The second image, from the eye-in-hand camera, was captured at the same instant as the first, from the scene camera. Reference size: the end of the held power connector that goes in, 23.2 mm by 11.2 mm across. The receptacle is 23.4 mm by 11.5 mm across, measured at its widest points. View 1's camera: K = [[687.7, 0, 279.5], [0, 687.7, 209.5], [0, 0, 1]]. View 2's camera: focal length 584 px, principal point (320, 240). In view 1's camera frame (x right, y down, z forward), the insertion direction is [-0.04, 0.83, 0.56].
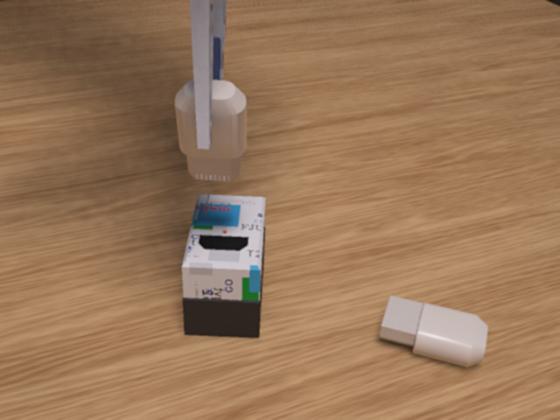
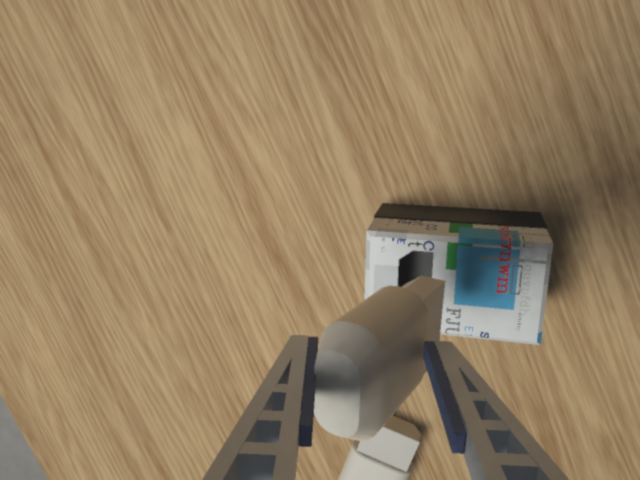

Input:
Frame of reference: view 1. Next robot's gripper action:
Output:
Tilt the held power connector's rear end 17.3° to the far side, pivoting on its leading end. Move the held power connector 3.6 mm right and 5.6 mm to the near side. Then guide it straight in.
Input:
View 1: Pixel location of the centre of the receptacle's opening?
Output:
(223, 242)
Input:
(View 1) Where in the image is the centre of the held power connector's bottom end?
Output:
(214, 171)
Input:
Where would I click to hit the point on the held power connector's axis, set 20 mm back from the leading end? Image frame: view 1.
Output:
(212, 139)
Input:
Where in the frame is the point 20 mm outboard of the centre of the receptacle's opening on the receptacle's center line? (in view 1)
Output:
(223, 207)
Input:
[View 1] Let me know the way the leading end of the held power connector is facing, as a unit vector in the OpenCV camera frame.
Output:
[-0.04, 0.62, 0.78]
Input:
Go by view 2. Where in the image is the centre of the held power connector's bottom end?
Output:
(422, 315)
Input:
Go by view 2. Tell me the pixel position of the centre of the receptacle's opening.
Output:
(414, 283)
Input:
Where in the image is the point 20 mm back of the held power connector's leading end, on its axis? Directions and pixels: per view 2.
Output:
(392, 342)
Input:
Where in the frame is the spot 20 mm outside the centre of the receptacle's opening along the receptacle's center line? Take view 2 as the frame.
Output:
(408, 305)
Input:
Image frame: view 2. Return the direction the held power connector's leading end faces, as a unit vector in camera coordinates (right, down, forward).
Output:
[0.52, -0.24, 0.82]
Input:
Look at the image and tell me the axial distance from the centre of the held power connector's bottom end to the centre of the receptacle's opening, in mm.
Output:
35.6
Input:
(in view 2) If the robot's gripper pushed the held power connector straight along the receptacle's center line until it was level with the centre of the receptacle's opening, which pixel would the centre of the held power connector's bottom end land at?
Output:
(430, 273)
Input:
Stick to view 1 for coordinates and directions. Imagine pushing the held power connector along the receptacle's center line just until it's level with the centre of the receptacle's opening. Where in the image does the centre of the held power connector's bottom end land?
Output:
(215, 235)
